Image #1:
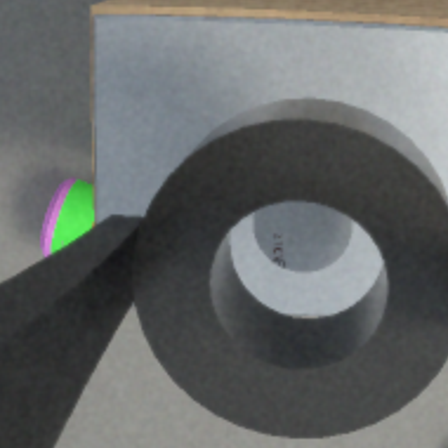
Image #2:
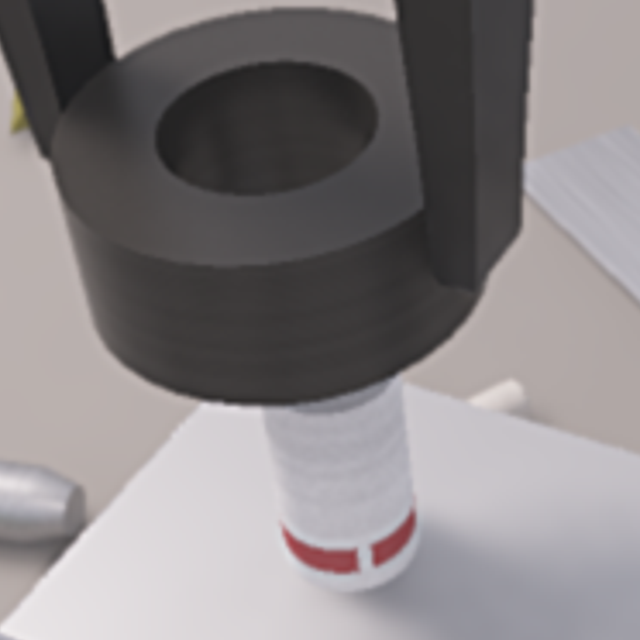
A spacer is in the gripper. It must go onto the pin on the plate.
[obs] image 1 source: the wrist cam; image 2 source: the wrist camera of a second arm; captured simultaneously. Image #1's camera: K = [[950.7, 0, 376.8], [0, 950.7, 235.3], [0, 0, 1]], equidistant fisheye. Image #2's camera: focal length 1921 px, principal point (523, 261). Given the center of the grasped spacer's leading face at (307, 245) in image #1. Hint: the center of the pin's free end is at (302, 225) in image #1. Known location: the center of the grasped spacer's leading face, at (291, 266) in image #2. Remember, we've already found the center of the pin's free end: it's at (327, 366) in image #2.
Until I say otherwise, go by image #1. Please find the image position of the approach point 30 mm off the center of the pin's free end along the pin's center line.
(288, 305)
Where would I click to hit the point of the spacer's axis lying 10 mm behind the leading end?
(302, 269)
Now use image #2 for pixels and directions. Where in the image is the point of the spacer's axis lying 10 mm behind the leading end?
(277, 185)
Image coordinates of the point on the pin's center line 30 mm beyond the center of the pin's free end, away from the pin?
(294, 121)
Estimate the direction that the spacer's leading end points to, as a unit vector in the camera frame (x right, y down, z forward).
[0.05, 0.76, 0.65]
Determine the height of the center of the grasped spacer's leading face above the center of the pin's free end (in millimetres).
13.9
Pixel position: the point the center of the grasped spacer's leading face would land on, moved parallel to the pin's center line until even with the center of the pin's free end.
(306, 373)
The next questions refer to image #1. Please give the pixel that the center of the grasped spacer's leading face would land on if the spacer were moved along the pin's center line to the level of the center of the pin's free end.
(312, 214)
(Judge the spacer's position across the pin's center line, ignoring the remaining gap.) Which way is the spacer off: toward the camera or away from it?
Toward the camera, 2.0 mm.
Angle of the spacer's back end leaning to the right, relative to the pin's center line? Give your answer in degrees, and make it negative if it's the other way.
-1
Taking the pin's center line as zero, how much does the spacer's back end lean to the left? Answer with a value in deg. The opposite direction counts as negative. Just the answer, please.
1
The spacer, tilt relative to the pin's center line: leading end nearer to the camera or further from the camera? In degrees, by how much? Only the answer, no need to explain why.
2 degrees further
